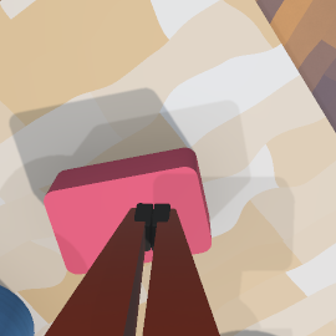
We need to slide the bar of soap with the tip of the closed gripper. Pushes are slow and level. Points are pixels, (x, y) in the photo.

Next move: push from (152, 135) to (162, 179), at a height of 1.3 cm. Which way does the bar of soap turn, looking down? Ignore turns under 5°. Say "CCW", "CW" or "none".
CW
